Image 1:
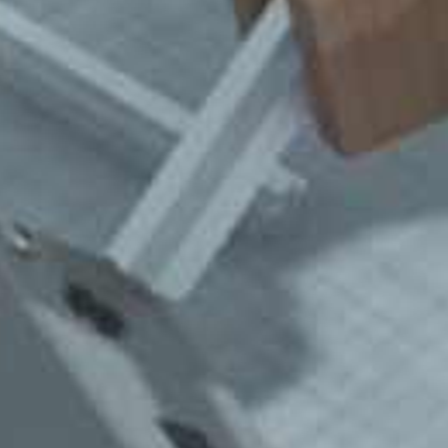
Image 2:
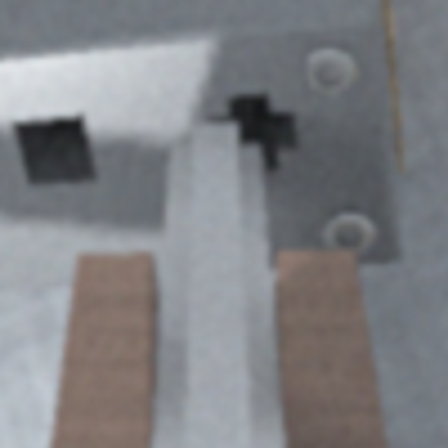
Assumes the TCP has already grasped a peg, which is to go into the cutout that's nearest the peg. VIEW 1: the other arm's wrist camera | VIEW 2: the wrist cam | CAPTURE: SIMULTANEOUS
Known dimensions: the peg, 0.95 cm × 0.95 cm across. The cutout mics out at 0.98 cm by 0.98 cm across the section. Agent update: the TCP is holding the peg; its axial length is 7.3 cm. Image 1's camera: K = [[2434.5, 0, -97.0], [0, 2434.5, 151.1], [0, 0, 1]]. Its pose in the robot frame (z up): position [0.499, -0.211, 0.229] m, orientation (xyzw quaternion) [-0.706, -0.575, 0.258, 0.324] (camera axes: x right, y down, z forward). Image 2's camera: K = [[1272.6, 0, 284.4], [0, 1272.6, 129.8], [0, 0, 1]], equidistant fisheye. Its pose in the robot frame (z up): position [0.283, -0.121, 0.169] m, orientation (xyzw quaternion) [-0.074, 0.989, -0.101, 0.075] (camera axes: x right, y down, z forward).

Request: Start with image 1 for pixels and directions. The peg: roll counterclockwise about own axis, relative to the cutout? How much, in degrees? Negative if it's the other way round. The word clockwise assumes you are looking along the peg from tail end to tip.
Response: -8
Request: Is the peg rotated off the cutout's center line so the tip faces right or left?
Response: Right
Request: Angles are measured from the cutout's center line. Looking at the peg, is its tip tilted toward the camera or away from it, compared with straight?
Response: toward
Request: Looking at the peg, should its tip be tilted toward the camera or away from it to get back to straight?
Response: away
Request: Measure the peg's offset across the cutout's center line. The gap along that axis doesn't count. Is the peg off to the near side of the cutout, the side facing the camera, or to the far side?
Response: near
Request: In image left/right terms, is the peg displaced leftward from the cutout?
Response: No
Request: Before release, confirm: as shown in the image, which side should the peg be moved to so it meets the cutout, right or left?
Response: Left
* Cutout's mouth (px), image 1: [94, 310]
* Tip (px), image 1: [144, 278]
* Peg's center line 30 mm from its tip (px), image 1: [291, 56]
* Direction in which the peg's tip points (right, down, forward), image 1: [-0.52, 0.82, 0.23]
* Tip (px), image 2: [215, 162]
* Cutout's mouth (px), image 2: [253, 134]
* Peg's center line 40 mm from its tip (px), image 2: [217, 388]
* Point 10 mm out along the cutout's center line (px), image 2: [244, 175]
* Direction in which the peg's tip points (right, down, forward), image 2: [-0.05, -0.43, 0.90]
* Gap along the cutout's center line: 7.7 mm
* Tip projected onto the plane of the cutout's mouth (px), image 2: [223, 130]
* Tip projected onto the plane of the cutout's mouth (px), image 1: [103, 328]
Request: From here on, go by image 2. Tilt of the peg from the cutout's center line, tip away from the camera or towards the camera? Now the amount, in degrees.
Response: Away, 2 deg
